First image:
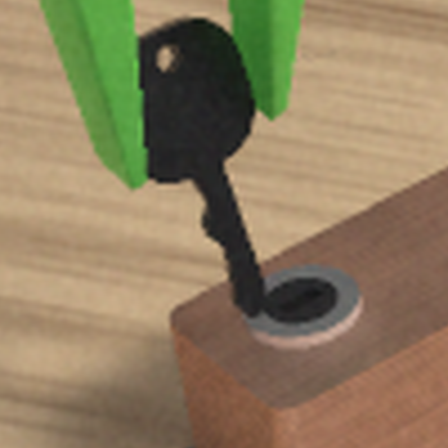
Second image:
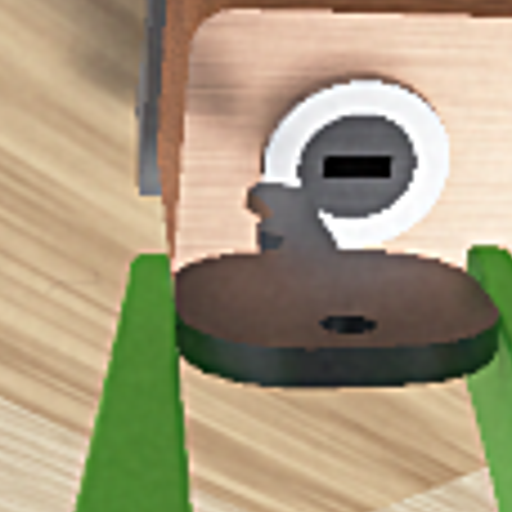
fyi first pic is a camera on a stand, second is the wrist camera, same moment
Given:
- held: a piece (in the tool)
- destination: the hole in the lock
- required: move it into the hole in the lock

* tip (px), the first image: (254, 315)
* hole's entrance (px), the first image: (300, 300)
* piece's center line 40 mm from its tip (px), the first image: (173, 82)
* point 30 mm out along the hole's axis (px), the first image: (271, 141)
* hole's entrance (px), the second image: (357, 167)
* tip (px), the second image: (268, 191)
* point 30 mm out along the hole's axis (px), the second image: (418, 341)
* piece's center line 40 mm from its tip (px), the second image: (337, 324)
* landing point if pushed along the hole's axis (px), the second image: (264, 177)
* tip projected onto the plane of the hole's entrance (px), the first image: (257, 329)

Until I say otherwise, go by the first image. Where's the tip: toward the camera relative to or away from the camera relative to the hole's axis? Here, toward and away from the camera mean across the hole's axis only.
toward

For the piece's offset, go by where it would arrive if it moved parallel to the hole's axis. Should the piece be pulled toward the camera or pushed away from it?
pushed

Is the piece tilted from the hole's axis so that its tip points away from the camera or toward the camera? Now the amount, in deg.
toward, 14 deg

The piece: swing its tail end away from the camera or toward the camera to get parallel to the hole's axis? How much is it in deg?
toward, 14 deg

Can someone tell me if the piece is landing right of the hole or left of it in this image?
It's landing left of it.

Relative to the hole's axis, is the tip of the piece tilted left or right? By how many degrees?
right, 8 deg
